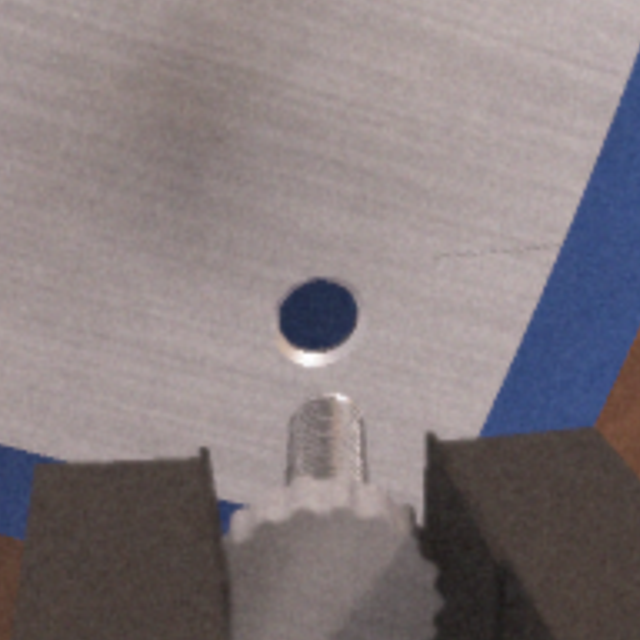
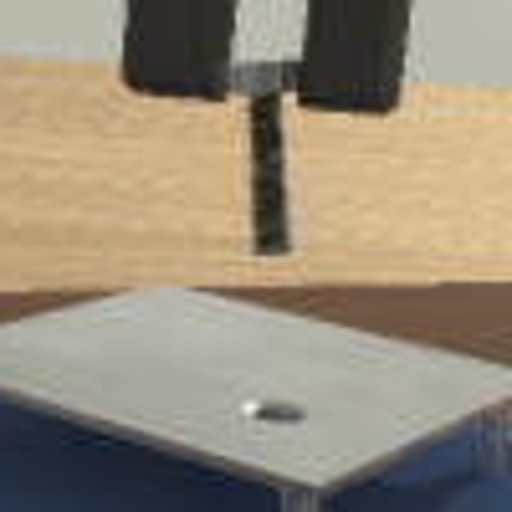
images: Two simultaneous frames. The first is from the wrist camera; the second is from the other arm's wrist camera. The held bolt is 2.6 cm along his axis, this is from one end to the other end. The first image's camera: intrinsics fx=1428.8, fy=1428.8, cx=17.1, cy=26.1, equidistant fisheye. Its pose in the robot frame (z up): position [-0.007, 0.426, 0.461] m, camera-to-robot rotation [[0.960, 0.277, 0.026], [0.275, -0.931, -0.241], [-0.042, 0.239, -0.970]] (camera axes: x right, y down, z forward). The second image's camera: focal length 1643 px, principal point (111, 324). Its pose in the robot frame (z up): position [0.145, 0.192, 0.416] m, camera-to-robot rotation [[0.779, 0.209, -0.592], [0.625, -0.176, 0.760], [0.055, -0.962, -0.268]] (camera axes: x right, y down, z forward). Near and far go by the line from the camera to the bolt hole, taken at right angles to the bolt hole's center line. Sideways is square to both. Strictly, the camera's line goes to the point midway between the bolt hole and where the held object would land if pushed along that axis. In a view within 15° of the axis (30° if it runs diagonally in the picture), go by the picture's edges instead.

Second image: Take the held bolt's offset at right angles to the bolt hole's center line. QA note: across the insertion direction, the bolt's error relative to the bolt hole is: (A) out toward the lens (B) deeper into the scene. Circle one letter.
B

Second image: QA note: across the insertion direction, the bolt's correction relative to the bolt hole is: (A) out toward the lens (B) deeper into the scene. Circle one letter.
A

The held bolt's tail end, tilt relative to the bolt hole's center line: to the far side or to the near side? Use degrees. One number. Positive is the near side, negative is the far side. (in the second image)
-6

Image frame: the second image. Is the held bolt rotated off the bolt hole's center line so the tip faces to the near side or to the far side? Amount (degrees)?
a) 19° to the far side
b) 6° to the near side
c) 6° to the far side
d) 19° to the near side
b

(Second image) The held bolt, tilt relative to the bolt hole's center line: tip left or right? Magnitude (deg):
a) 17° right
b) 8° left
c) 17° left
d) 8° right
d
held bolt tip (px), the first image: (326, 425)
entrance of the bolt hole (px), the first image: (319, 321)
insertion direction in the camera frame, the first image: [0.04, -0.24, 0.97]
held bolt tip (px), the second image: (272, 253)
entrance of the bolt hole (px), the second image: (276, 411)
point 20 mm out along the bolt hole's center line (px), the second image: (288, 272)
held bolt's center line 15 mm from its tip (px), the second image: (266, 144)
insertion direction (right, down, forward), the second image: [-0.05, 0.96, 0.27]
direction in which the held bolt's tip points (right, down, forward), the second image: [0.07, 0.99, 0.14]
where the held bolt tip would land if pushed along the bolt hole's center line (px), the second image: (259, 405)
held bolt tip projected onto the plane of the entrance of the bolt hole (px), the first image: (289, 306)
